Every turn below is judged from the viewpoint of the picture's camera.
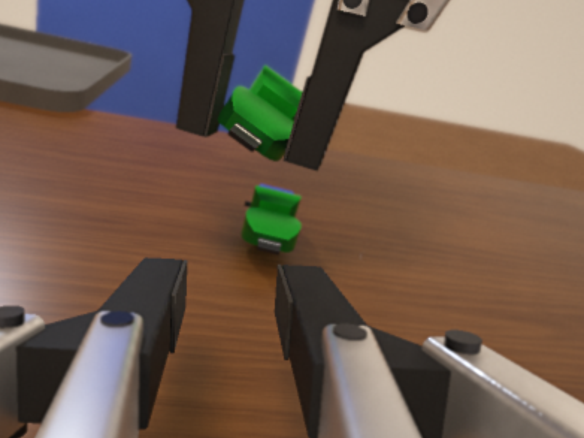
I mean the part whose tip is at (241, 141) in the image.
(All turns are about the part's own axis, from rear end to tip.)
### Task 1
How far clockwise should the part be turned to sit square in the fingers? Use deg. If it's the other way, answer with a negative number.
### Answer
-20
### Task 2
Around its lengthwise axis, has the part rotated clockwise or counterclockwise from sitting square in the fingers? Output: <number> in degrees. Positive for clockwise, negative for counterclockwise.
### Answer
20
